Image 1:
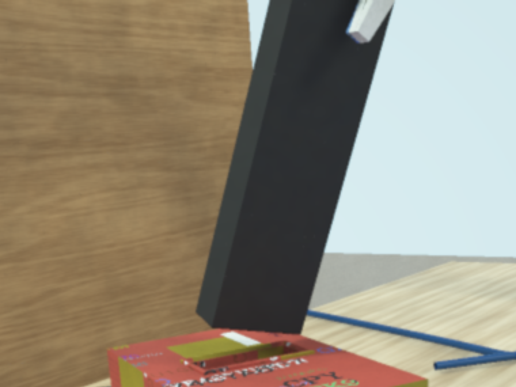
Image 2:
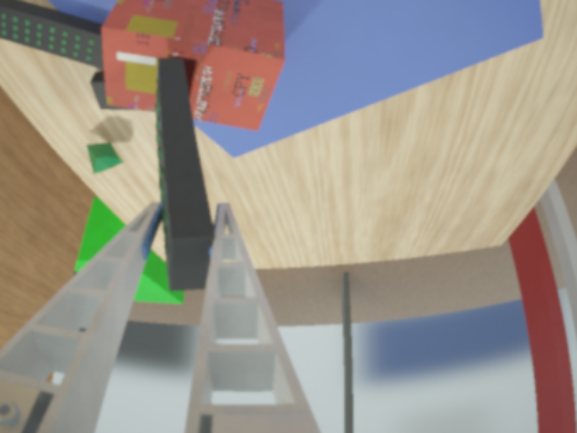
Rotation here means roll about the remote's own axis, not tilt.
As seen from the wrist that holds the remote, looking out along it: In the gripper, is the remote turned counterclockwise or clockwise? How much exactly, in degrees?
Clockwise, 11°

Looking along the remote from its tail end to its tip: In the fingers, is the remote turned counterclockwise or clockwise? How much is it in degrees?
Clockwise, 11°
